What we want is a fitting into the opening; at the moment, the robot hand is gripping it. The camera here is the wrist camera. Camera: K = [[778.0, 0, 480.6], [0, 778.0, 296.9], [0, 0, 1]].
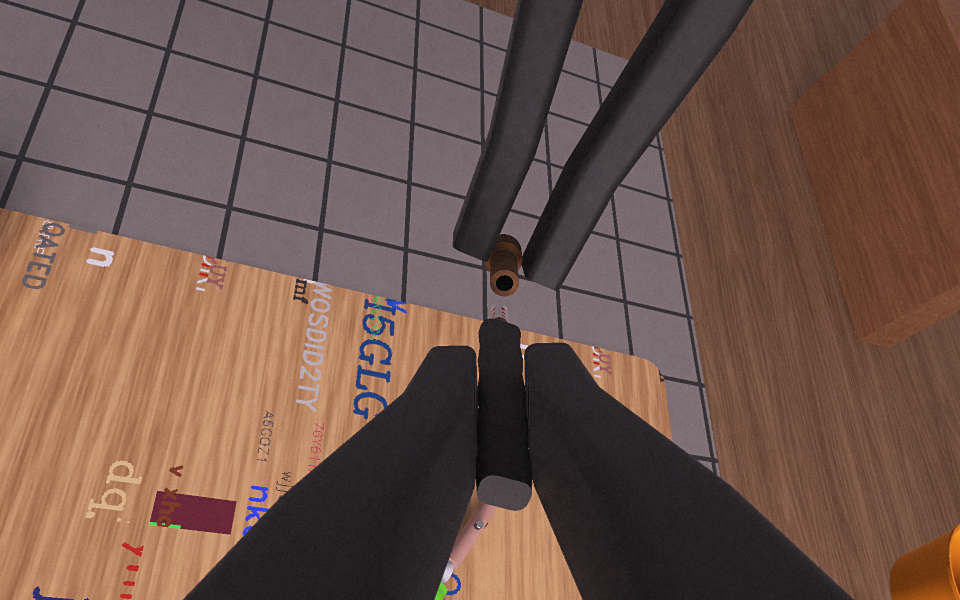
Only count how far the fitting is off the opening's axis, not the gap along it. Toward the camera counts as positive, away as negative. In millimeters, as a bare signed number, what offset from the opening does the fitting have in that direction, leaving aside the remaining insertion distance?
-4.1
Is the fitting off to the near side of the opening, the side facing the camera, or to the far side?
far
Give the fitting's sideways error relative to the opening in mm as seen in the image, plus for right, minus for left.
-1.7 mm
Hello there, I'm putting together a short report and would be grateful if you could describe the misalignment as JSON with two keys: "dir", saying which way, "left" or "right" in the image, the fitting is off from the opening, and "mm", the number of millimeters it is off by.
{"dir": "left", "mm": 1.7}
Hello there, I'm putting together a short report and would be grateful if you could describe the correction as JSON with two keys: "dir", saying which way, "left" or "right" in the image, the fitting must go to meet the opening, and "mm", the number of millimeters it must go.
{"dir": "right", "mm": 1.7}
